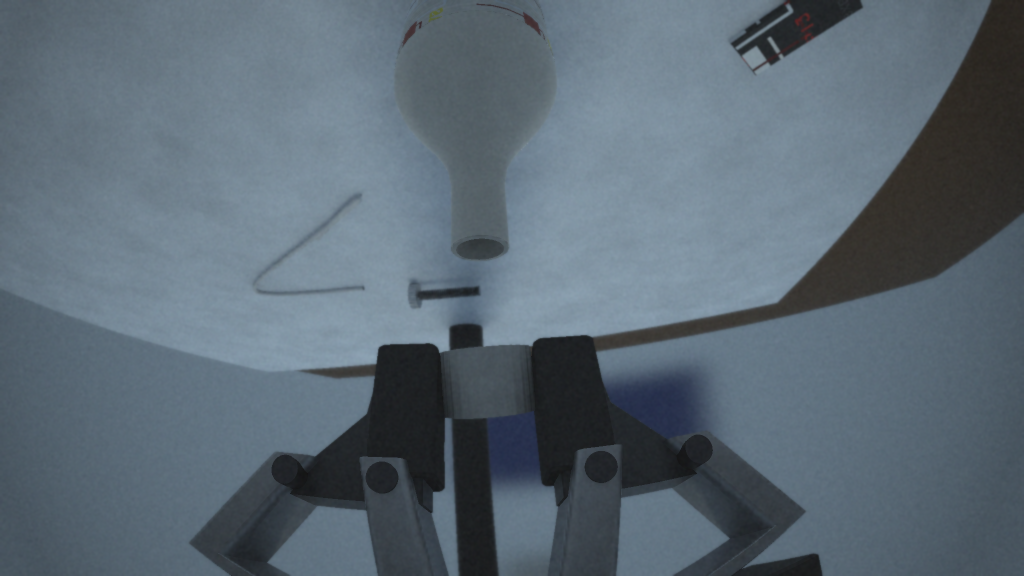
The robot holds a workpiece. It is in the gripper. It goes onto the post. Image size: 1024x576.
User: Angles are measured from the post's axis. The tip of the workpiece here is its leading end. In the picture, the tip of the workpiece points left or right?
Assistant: left
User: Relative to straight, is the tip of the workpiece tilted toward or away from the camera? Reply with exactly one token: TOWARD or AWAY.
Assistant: TOWARD
